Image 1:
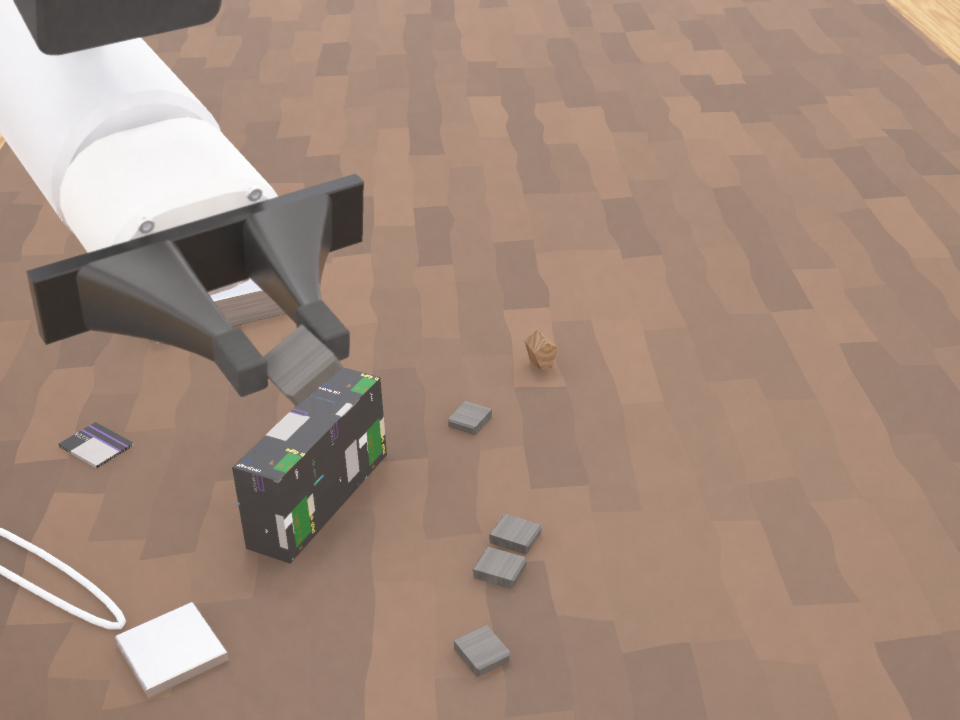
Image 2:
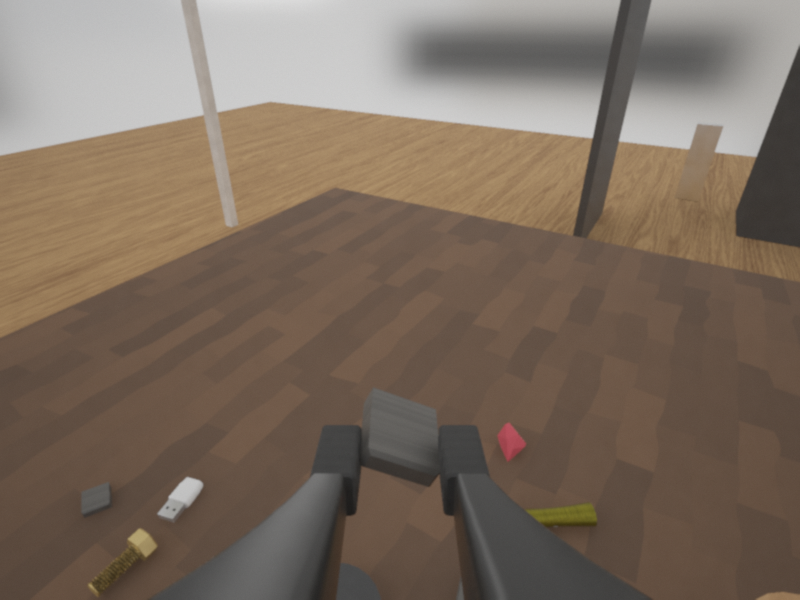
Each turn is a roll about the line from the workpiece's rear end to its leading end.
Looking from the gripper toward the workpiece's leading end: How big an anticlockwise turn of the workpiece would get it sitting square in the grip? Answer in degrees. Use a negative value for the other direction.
25
